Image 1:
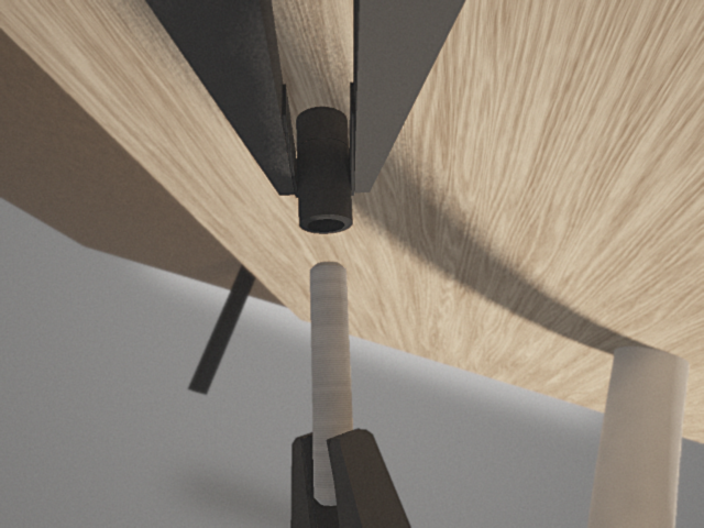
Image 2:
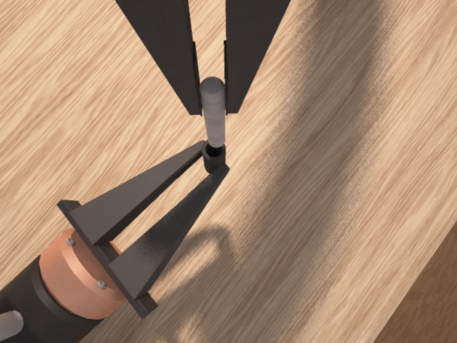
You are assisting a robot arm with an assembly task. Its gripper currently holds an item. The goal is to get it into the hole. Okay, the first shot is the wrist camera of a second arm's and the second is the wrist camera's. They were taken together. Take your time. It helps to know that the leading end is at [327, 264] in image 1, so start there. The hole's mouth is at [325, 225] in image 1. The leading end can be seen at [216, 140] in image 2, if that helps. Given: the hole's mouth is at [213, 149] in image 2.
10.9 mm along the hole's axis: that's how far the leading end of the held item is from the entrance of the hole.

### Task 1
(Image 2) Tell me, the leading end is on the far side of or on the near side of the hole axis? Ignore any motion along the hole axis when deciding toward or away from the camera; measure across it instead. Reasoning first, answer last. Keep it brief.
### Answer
Image 2: leading end at [216, 140], hole at [213, 149]
Image 1: leading end at [327, 264], hole at [325, 225]
Let g be the gap along the axis, d the offset away from image 2's camera, and s the offset to the right in image 2
s ≈ 2.0 mm
In image 2 it looks 5.3 mm out along the axis: 0.35 g + 0.94 d - 0.01 s = 5.3
In image 1 it looks 11.2 mm out along the axis: 0.94 g + 0.2 d + 0.27 s = 11.2
Solving: g = 11.0 mm, d = 1.6 mm
So: Far side

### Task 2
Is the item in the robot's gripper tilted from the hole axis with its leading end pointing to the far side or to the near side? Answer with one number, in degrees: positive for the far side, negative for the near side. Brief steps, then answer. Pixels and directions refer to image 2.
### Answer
Leading end at [216, 140]
50 mm back along its center line: [213, 100]
If it were straight, that would be at [215, 97]
The difference has a component of 2.4 px to the near side
At about 2.01 px/mm, that's 2.4 / 2.01 = 1.2 mm
Its tail end leans asin(1.2 / 50) = 1° that way, so its leading end points to the far side
So: 1

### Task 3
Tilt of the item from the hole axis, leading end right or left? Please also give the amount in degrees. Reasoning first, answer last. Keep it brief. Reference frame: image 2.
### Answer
Leading end at [216, 140]
50 mm back along its center line: [213, 100]
If it were straight, that would be at [215, 97]
The difference has a component of 2.0 px left
At about 2.23 px/mm, that's 2.0 / 2.23 = 0.9 mm
Its tail end leans asin(0.9 / 50) = 1° that way, so its leading end points right
So: Right, 1°
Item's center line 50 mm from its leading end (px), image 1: [333, 449]
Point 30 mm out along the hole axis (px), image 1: [330, 329]
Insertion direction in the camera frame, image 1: [-0.05, -0.97, 0.24]
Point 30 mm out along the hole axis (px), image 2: [212, 129]
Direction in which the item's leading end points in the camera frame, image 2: [-0.01, 0.24, 0.97]
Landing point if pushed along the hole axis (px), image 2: [216, 146]
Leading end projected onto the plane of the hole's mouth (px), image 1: [326, 228]

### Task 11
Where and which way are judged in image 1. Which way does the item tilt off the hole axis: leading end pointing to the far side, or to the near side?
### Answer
Far side

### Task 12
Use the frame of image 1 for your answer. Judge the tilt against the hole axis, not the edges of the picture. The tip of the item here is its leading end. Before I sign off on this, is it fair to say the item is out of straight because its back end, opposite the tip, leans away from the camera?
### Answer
No
